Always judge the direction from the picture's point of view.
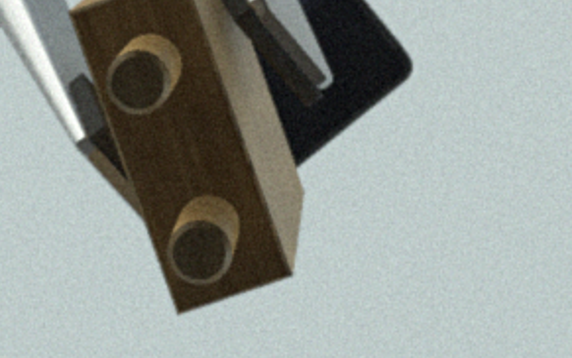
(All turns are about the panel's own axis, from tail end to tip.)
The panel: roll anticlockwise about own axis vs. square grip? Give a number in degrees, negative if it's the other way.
-19.5
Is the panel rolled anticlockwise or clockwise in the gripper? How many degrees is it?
19.5 deg clockwise
